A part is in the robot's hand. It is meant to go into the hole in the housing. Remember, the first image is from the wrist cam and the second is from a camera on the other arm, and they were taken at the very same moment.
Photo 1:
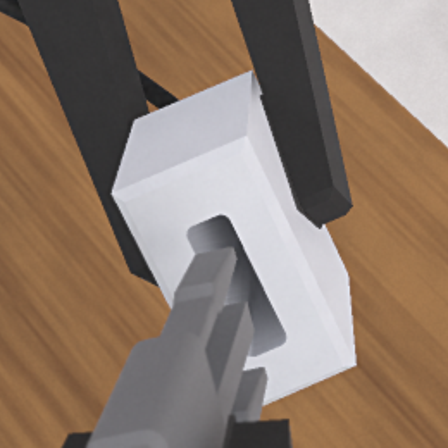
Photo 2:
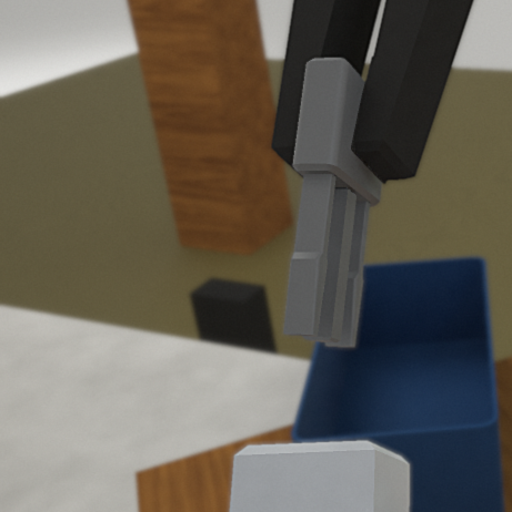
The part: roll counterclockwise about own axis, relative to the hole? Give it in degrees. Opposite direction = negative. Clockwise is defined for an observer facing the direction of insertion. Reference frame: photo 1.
-10
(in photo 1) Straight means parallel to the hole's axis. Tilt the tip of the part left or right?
Left
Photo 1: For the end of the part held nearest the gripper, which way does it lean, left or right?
left
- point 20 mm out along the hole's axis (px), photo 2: (338, 342)
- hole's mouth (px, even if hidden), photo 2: (333, 451)
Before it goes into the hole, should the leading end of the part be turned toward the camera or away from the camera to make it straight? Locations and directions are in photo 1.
toward
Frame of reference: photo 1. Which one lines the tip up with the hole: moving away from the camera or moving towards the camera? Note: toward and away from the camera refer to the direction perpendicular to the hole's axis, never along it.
away
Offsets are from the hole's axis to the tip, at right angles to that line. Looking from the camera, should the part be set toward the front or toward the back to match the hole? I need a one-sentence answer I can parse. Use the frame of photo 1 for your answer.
It should be set toward the back.
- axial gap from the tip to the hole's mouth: 19.3 mm
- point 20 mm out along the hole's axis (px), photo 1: (231, 355)
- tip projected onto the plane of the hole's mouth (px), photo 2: (315, 449)
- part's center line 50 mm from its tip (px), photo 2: (350, 91)
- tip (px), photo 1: (231, 318)
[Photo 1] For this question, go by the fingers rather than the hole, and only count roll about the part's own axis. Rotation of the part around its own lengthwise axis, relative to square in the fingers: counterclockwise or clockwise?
counterclockwise
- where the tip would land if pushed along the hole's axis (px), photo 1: (236, 254)
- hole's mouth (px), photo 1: (237, 286)
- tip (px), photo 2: (321, 341)
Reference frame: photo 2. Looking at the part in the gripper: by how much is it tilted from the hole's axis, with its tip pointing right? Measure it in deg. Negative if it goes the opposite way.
-4
